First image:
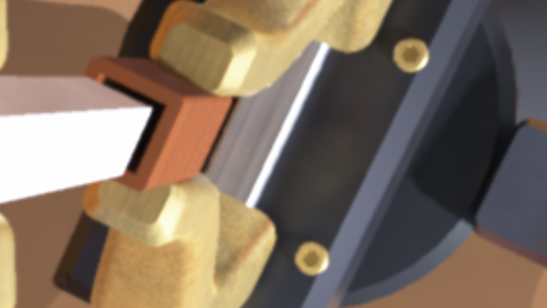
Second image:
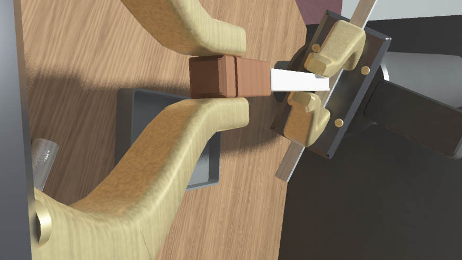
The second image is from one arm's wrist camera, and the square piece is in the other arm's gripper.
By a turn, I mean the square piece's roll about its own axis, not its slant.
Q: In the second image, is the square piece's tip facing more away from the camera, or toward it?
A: toward

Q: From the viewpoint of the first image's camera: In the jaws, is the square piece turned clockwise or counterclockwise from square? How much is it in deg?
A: clockwise, 27.7°
